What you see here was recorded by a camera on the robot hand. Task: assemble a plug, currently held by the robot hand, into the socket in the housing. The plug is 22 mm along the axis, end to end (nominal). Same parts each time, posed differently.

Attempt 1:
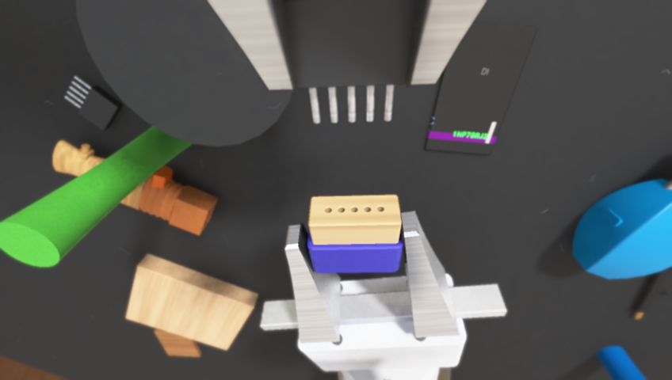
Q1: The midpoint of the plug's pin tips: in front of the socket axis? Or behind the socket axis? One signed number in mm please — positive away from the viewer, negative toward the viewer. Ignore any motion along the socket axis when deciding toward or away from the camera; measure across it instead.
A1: 0

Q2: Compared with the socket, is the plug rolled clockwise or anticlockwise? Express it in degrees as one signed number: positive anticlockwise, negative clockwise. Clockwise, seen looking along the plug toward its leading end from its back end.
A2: 0

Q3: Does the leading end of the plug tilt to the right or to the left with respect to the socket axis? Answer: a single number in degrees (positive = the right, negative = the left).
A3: 0

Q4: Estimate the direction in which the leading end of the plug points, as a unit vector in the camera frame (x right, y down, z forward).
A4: [0.05, 0.68, 0.74]

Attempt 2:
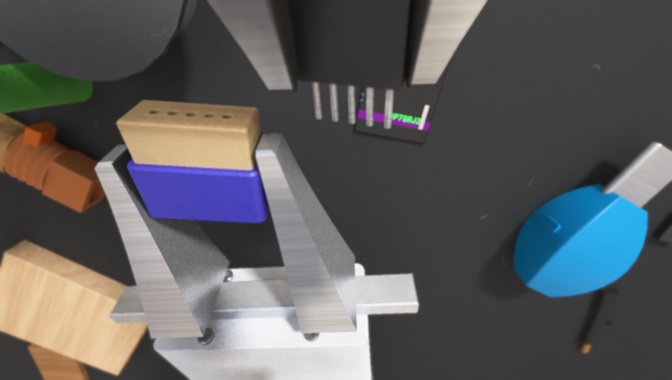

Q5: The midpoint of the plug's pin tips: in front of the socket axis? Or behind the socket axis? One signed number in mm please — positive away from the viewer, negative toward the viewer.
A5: -8

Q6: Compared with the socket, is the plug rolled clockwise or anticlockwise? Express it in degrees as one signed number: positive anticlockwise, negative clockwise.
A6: -18

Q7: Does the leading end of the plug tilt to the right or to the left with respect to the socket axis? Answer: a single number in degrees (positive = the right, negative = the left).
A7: +7

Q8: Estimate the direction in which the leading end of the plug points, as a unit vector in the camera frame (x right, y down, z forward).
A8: [0.05, 0.73, 0.68]

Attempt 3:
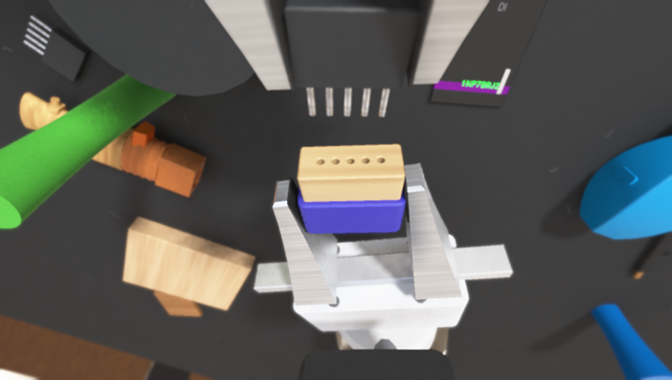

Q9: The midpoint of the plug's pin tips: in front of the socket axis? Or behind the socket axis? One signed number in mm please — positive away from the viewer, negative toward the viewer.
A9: +2

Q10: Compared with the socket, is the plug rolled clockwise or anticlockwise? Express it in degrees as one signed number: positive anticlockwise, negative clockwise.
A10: 0

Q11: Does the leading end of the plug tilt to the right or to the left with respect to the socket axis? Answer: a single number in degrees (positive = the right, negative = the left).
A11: -4

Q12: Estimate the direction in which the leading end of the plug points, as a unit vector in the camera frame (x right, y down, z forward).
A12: [-0.02, 0.50, 0.86]

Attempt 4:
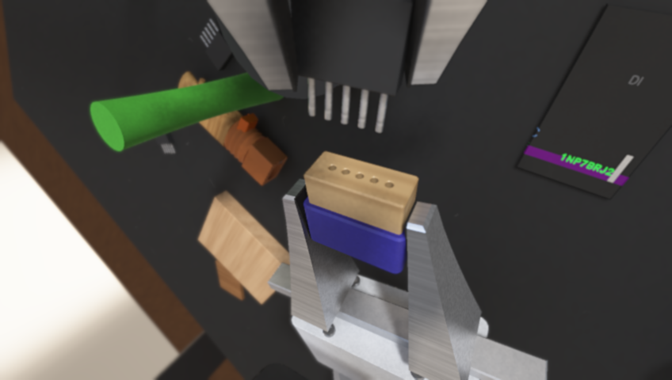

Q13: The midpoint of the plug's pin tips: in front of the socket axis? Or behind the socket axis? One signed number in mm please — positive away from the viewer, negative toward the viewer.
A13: +1

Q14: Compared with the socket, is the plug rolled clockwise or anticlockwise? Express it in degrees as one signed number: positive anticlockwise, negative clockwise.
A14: +6

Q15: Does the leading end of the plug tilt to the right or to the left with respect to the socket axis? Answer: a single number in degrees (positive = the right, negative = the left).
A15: -6

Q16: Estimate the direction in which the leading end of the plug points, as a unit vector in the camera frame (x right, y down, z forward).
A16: [-0.05, 0.73, 0.68]

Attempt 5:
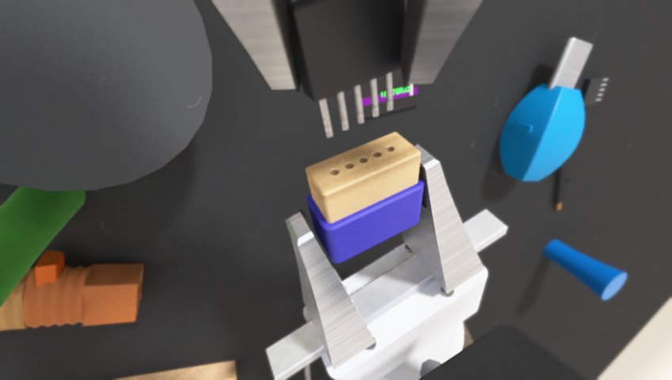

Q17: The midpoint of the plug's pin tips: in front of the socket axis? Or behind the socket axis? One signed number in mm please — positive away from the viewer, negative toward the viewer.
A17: 0

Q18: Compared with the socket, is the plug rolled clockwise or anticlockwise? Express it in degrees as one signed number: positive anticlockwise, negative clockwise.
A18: +3

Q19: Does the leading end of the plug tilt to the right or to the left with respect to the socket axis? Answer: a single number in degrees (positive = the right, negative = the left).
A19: +3

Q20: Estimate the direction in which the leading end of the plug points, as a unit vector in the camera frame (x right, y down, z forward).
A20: [0.15, 0.73, 0.67]

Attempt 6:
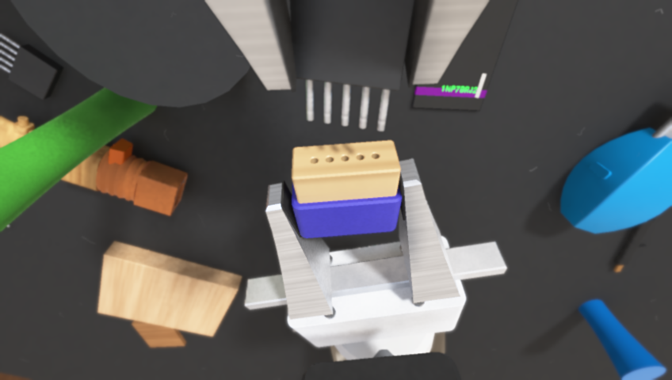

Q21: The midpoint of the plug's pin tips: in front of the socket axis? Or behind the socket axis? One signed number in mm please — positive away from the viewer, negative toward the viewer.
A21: -2

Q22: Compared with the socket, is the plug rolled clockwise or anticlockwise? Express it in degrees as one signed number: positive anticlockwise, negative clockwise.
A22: -17

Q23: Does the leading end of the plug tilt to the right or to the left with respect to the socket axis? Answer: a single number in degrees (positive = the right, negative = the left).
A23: -5

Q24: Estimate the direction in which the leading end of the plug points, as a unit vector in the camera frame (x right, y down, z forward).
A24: [-0.05, 0.80, 0.60]

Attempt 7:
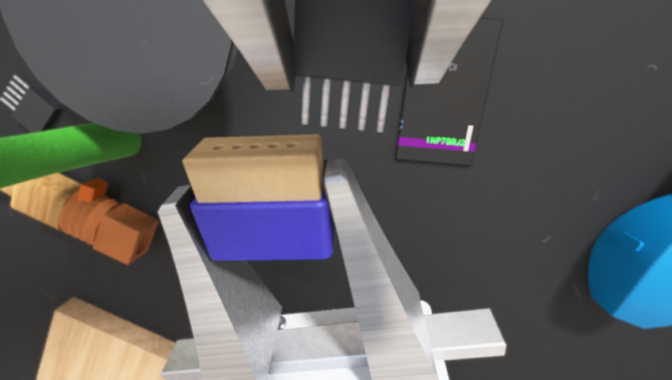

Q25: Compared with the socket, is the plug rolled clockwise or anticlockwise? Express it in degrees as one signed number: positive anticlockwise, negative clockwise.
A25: -1

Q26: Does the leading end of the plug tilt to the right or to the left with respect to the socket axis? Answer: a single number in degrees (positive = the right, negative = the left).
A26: -10

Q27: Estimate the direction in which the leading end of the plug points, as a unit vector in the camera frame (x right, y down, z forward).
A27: [-0.10, 0.92, 0.38]

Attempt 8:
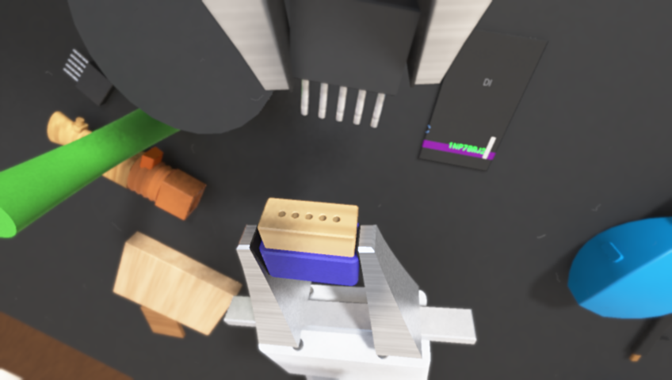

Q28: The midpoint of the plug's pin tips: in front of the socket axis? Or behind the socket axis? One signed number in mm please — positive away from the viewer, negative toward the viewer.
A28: +4

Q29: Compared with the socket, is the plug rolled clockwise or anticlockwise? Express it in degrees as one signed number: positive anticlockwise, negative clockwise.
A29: 0

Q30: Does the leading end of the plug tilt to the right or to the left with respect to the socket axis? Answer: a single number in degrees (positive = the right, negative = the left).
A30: -7

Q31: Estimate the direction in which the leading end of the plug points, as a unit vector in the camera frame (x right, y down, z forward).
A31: [-0.12, 0.65, 0.75]
